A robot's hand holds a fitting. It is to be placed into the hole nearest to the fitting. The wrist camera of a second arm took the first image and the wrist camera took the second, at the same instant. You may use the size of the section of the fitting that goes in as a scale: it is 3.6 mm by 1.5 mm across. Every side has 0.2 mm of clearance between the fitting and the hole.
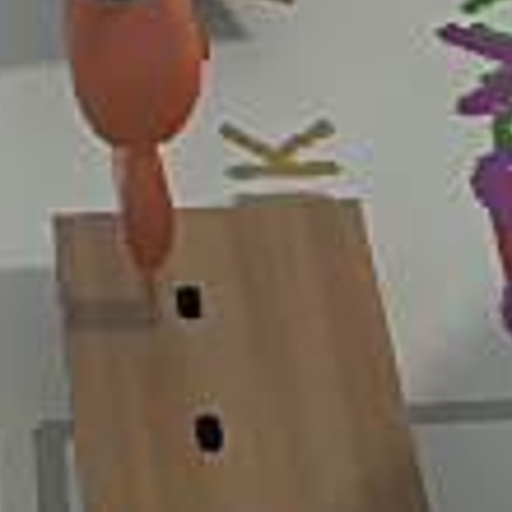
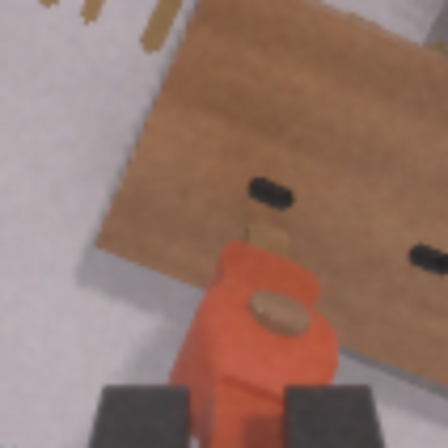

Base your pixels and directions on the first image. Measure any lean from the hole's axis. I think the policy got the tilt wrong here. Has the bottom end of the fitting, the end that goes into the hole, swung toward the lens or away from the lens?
toward
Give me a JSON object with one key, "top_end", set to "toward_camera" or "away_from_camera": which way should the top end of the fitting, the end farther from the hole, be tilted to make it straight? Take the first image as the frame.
{"top_end": "toward_camera"}
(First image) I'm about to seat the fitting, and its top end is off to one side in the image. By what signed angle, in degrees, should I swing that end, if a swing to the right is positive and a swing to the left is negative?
3°
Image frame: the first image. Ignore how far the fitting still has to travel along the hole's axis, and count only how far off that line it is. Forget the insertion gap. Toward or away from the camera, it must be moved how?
Away from the camera
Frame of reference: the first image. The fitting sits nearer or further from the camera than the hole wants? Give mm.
Nearer, 1.6 mm.
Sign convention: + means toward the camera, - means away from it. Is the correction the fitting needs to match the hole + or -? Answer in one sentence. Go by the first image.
The correction is -.
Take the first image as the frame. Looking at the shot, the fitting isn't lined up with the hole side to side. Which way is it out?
Left
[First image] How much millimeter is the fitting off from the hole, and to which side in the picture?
3.1 mm to the left
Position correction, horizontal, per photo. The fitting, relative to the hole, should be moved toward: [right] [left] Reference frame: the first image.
Right
